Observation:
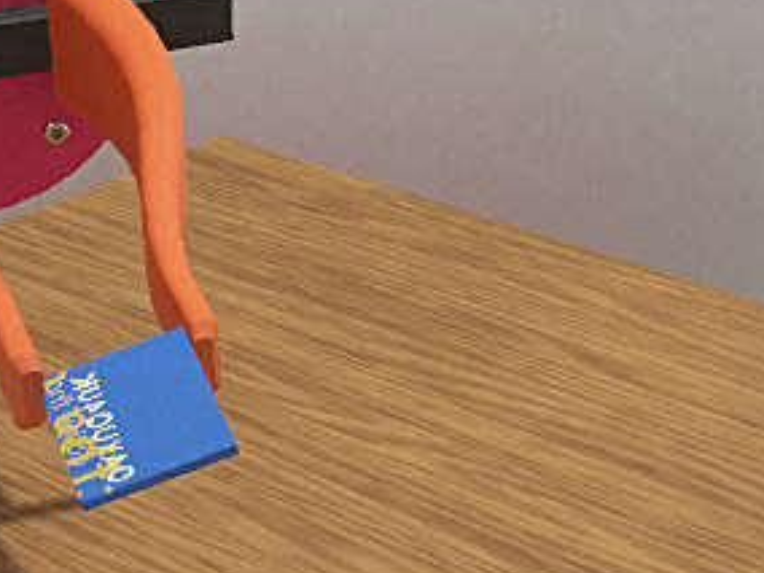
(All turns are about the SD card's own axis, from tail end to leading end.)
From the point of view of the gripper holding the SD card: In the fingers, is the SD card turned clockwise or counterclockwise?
Clockwise
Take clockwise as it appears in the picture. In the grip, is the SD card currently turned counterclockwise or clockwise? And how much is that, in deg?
Counterclockwise, 13°
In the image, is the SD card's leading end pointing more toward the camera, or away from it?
Toward
